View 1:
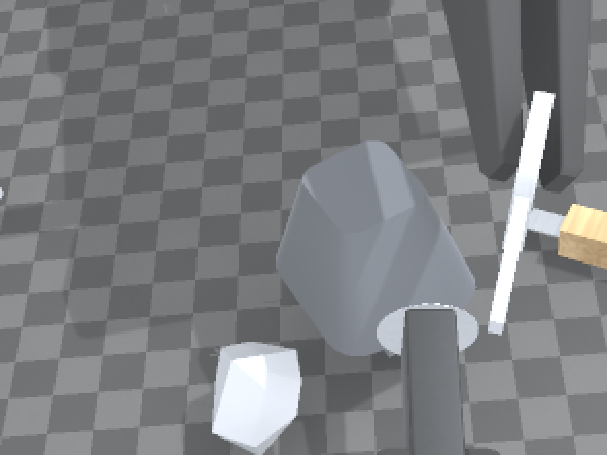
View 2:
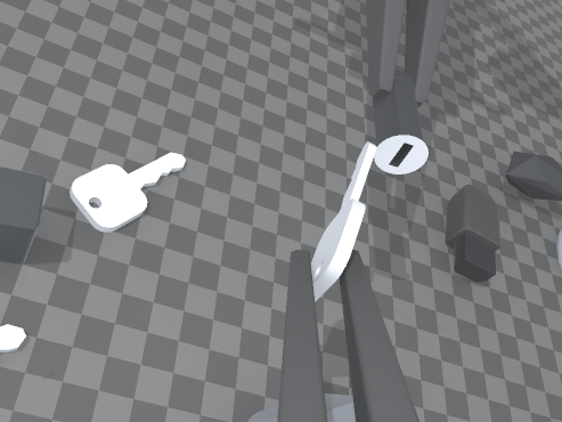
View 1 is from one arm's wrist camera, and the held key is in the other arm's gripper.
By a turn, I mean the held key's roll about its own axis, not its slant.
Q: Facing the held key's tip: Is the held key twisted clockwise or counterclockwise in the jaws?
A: counterclockwise
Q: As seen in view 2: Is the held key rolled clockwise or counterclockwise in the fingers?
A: clockwise
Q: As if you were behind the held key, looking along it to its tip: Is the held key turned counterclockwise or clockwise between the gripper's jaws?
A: clockwise
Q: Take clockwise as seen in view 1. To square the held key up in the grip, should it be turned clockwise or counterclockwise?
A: clockwise
